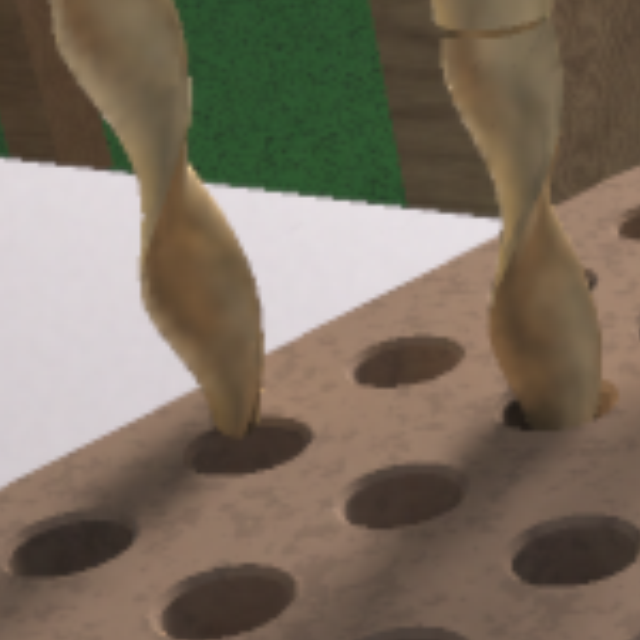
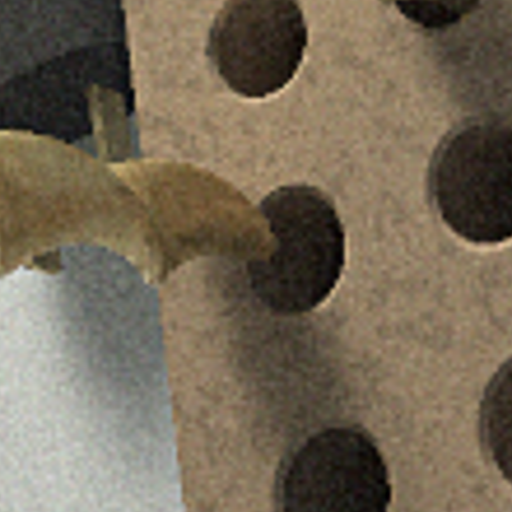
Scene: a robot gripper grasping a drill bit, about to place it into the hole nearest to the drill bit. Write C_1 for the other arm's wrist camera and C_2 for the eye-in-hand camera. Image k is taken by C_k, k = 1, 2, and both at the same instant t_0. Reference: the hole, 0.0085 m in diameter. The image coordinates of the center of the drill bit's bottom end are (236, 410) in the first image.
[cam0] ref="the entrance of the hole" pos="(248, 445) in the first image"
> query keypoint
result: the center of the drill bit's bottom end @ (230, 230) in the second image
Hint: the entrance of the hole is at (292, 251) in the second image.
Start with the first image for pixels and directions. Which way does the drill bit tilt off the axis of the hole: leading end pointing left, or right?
right
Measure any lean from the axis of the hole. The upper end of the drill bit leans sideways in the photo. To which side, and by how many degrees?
Left, 3°
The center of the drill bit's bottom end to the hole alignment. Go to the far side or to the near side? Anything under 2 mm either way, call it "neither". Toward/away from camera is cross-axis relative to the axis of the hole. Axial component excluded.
near side
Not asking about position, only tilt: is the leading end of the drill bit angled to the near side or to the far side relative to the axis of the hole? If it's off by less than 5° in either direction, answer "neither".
far side
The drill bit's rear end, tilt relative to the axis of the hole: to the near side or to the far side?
near side
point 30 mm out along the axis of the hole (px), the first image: (153, 55)
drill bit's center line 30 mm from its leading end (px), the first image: (123, 47)
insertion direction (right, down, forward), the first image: [0.08, 0.86, 0.50]
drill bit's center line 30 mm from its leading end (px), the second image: (34, 206)
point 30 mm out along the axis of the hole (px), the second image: (71, 187)
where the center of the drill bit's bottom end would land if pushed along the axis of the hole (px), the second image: (234, 231)
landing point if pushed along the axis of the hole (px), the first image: (237, 417)
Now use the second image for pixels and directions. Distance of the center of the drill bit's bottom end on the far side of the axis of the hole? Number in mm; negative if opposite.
+5.4
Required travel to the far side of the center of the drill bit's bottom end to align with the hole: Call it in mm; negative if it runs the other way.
-5.4
